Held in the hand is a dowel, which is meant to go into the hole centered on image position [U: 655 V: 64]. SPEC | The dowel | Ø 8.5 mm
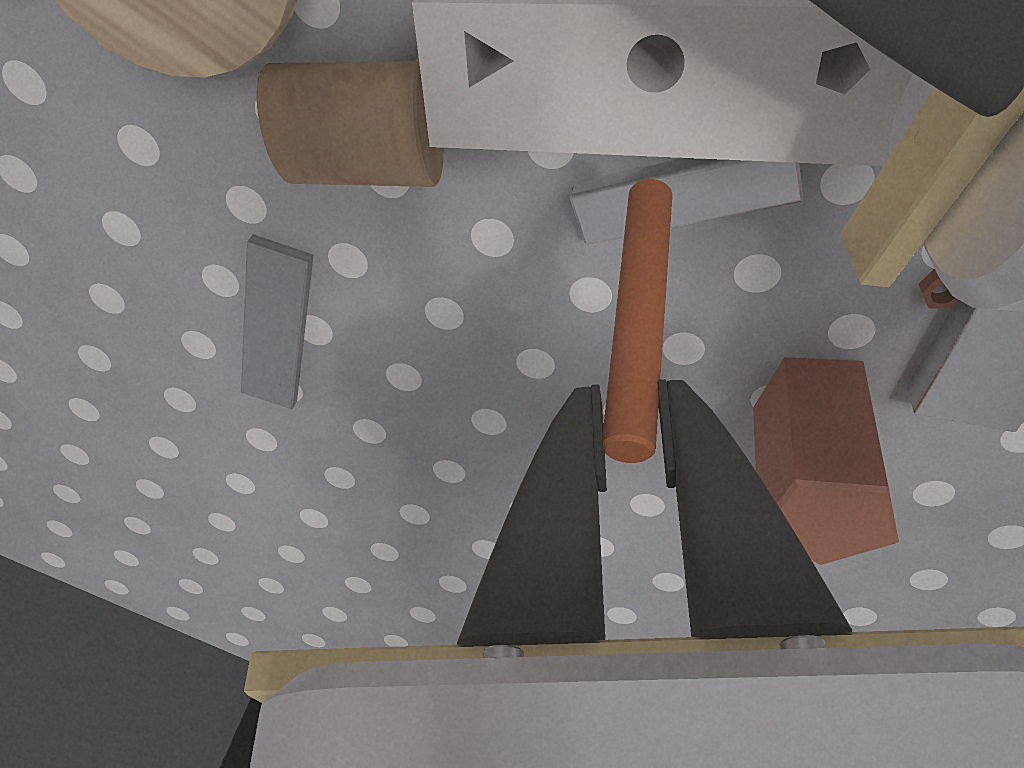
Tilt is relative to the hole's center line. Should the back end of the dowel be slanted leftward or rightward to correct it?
It should be slanted leftward.

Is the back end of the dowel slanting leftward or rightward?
It slants rightward.

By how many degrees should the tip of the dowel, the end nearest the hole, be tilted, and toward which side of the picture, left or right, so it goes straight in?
2° to the right

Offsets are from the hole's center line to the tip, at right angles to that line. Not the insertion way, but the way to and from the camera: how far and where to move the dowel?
20.5 mm closer to the camera

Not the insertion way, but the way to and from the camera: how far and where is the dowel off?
20.5 mm too far from the camera

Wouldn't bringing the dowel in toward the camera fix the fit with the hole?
Yes

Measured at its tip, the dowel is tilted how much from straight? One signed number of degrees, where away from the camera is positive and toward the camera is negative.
-14°

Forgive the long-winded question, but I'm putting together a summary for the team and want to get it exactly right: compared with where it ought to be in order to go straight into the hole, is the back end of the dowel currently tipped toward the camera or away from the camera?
Away
